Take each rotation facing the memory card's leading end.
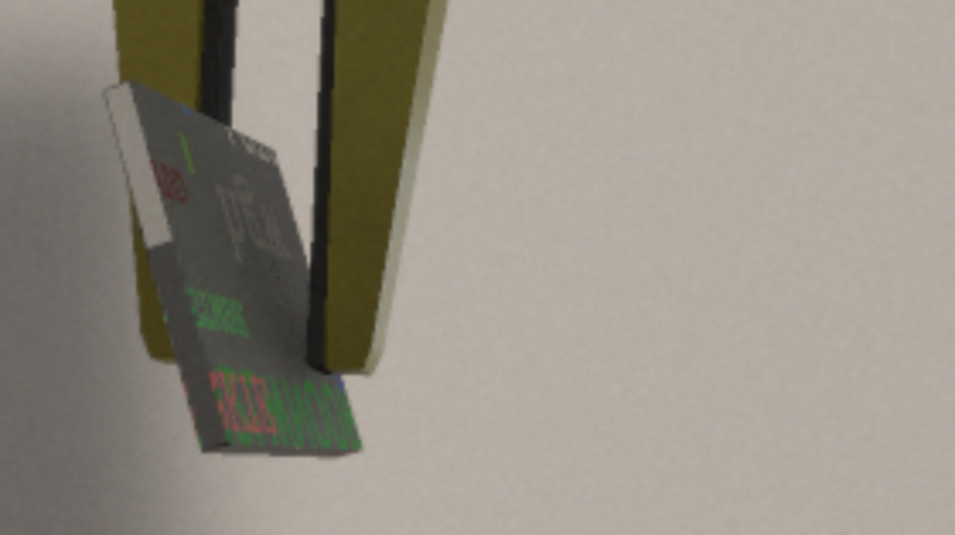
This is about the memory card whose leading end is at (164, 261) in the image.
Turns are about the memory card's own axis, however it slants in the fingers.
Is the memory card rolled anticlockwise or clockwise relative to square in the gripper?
anticlockwise
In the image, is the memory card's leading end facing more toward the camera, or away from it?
toward
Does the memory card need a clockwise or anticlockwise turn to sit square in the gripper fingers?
clockwise
